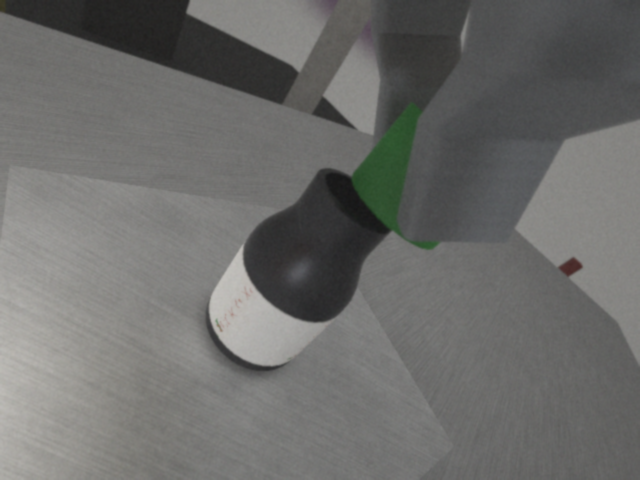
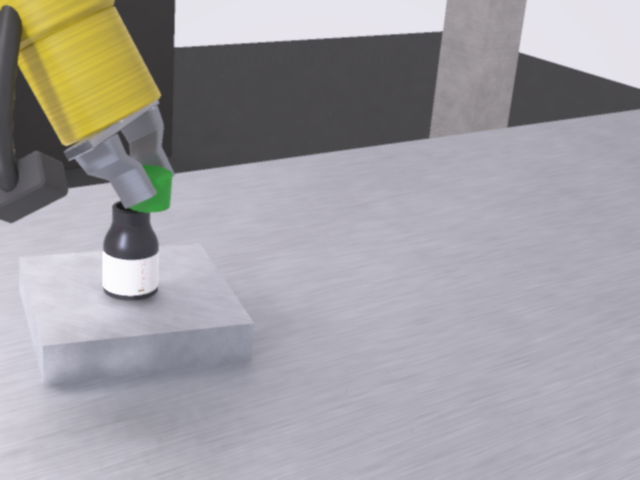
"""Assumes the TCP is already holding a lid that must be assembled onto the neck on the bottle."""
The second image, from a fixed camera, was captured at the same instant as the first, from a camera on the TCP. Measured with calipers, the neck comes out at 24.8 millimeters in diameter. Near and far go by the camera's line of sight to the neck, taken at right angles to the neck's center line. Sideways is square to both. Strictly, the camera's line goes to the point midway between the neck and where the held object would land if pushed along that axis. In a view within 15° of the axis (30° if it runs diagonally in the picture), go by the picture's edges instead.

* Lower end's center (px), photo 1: x=393, y=209
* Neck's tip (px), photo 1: x=357, y=198
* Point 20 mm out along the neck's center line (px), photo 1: x=410, y=133
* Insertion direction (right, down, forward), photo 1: [-0.55, 0.66, 0.51]
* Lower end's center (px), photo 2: x=147, y=204
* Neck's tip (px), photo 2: x=131, y=205
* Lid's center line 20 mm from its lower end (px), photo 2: x=149, y=175
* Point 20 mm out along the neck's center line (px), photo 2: x=131, y=177
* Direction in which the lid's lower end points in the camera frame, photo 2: [-0.13, 0.92, 0.37]
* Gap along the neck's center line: 2.2 mm
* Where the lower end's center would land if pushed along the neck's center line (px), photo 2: x=147, y=207
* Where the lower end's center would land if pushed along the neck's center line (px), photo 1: x=388, y=215
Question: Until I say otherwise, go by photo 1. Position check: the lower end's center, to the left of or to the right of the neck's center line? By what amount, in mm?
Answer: Right, 9.2 mm
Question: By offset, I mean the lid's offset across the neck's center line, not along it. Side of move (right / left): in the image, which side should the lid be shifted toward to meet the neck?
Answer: Left
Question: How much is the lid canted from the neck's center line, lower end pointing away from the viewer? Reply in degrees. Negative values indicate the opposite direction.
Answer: -2
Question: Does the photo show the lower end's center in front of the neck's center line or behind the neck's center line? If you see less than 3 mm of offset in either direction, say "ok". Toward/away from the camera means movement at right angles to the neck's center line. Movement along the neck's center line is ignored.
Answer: Behind
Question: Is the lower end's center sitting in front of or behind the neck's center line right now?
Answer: Behind
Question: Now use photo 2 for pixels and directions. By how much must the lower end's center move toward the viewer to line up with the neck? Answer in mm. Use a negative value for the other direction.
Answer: -2.7
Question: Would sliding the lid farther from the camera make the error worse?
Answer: No
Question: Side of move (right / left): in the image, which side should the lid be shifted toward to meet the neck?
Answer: Left
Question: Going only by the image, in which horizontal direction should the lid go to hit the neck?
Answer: Leftward
